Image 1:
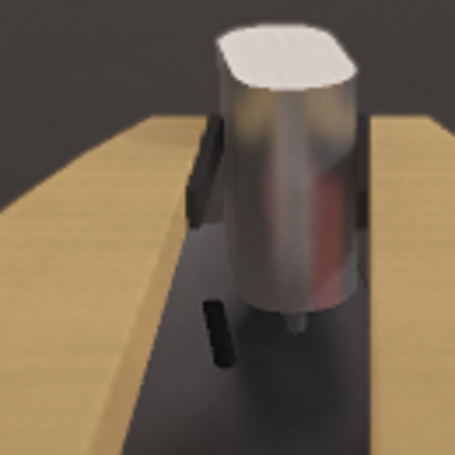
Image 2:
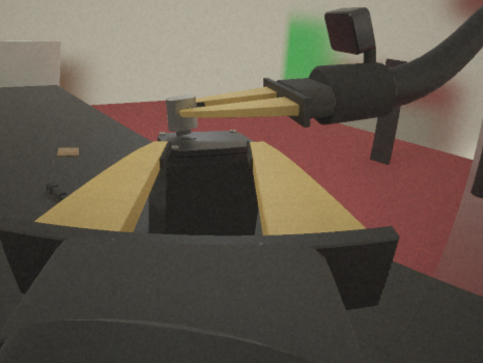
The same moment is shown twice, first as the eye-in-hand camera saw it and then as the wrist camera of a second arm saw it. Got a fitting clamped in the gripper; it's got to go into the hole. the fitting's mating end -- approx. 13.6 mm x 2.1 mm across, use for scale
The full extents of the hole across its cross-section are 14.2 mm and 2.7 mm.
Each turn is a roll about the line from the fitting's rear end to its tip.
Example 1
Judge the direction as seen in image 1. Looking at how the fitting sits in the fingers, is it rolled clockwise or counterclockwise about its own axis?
counterclockwise
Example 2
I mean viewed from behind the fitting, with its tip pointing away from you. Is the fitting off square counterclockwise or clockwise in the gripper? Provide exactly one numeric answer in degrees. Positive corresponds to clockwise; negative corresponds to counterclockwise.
-13
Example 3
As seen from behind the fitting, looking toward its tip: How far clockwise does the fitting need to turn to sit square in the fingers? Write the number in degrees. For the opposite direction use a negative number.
13
